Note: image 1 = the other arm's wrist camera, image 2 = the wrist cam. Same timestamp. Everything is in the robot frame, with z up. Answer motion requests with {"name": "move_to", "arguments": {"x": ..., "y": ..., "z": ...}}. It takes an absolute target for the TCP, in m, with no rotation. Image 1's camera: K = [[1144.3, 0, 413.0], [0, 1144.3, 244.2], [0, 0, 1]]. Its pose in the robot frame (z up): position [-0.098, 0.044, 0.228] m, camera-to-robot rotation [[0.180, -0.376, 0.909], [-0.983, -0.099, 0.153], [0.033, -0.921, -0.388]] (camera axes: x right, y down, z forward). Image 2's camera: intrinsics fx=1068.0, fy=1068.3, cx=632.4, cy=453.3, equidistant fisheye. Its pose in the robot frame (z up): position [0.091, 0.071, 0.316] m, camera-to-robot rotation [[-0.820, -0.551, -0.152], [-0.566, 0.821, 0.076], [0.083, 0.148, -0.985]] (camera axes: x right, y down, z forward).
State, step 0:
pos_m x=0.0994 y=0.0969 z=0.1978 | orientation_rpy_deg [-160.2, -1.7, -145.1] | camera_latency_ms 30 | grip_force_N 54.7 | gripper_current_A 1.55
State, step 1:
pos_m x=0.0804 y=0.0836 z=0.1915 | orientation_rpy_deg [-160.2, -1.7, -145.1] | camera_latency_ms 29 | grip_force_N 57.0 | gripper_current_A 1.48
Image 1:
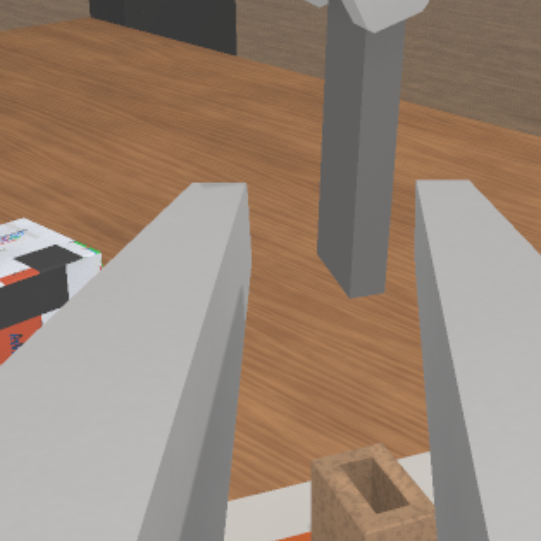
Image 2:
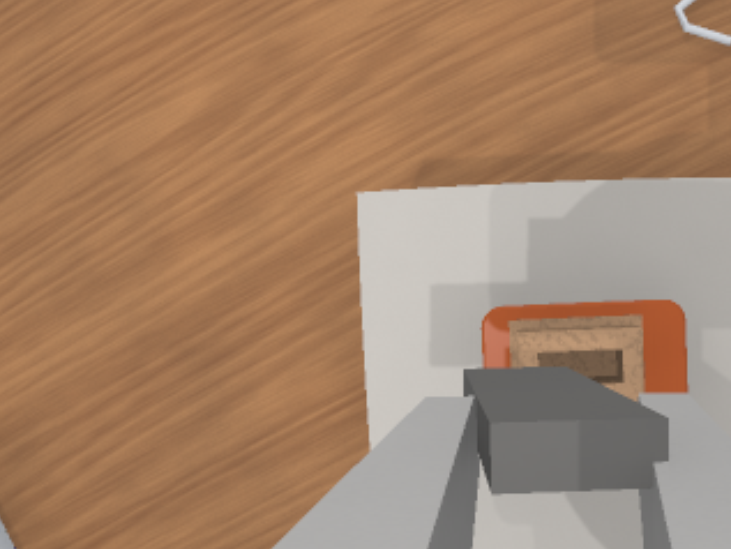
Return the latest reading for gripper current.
1.48 A
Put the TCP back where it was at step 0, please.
{"name": "move_to", "arguments": {"x": 0.0994, "y": 0.0969, "z": 0.1978}}
